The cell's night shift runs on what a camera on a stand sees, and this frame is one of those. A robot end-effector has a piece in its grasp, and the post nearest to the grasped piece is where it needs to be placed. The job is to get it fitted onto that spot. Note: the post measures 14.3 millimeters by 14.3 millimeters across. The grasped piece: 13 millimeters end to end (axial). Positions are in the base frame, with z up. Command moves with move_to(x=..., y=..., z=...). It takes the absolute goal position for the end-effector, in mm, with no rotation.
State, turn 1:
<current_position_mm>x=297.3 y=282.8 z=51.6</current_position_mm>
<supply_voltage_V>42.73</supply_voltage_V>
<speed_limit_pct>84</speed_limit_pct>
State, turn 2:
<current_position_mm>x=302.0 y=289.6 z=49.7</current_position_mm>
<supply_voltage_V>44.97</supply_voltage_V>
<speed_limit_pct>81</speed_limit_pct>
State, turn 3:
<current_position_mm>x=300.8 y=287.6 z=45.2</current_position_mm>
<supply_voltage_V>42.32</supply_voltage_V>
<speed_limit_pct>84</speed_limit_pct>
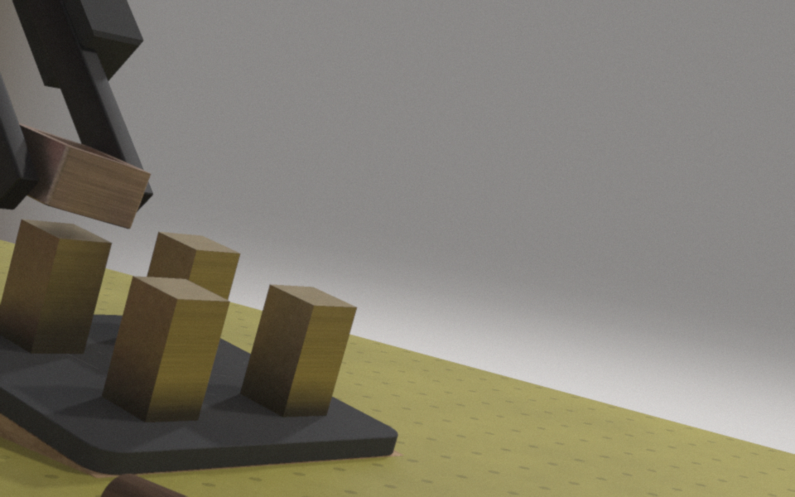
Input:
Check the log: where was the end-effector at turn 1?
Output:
x=297.3 y=282.8 z=51.6

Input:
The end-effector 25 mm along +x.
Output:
move_to(x=325.8, y=287.6, z=45.2)
